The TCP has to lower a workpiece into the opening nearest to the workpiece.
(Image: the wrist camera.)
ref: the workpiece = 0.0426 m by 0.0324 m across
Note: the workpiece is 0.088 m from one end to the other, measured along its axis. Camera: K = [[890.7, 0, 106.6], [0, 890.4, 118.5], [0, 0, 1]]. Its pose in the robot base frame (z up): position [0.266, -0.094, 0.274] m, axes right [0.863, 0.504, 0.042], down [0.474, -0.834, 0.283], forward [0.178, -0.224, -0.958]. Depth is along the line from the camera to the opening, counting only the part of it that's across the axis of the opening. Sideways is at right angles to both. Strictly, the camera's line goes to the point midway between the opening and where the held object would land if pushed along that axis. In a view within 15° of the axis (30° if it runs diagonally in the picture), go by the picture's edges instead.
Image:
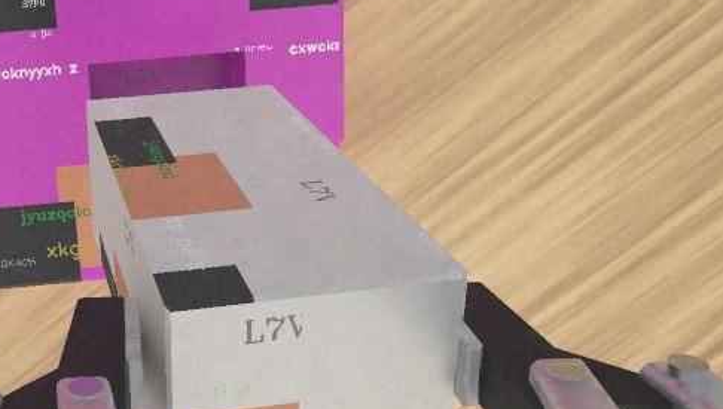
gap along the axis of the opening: 45 mm

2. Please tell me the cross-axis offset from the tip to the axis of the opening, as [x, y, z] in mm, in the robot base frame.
[3.6, -1.0, 0.0]
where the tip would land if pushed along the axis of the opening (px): (160, 106)

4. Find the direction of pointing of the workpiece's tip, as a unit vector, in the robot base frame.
[-0.11, 0.00, -0.99]
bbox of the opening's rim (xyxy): [87, 50, 248, 177]
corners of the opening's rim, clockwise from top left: (87, 64), (244, 50), (248, 164), (97, 177)

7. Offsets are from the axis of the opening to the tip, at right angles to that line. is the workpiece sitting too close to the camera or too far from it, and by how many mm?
too close to the camera, 3 mm

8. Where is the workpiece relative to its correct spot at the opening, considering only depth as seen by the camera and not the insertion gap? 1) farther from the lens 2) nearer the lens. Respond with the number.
2
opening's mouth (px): (169, 115)

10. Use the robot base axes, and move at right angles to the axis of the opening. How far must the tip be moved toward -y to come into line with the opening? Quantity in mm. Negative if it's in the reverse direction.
1
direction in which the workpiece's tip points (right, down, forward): [-0.14, -0.33, 0.93]

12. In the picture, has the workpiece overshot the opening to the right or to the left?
It has overshot to the left.

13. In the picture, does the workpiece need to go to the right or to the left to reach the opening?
It needs to go to the right.

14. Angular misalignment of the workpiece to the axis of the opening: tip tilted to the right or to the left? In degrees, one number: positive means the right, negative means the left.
-4

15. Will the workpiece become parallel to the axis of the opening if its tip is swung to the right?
yes

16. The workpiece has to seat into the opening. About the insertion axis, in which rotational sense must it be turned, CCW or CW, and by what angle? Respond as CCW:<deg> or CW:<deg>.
CCW:2

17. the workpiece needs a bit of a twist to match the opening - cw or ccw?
ccw
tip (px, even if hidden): (180, 157)

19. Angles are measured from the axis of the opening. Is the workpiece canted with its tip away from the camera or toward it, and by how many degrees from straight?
Tip toward the camera, 5°
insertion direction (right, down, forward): [-0.04, -0.28, 0.96]

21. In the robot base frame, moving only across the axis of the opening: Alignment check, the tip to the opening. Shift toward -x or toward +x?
+x
